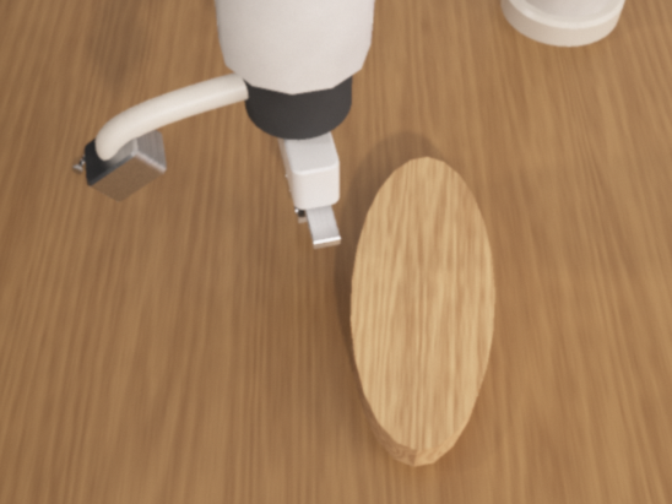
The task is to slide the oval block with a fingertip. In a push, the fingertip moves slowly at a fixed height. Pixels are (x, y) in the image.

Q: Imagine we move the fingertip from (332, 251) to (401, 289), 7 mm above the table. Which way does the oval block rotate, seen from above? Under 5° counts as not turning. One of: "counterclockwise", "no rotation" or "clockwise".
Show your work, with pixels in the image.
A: In the image, it goes mostly right.
The center of mass is at (421, 297). Projected to the push's height, it's at (420, 301).
The push's line passes through the center of mass.
Pushing right, through the center of mass, slides it with almost no turn.
Answer: no rotation
